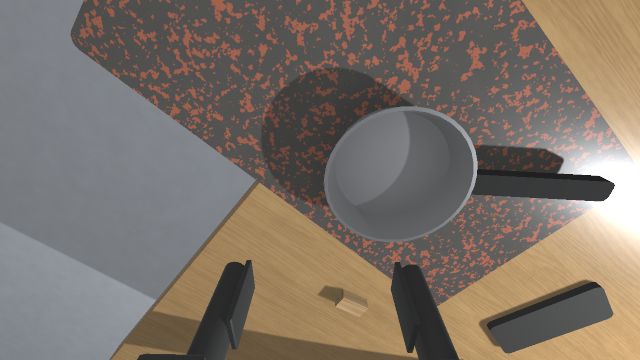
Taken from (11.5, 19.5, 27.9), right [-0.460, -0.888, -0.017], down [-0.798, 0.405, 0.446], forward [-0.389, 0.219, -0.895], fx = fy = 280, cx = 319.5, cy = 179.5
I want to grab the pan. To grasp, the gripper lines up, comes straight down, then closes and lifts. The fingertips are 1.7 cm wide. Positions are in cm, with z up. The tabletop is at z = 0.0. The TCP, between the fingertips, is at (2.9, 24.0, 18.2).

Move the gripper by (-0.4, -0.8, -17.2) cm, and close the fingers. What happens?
It swings in the fingers, since they grip too far from its center of mass.
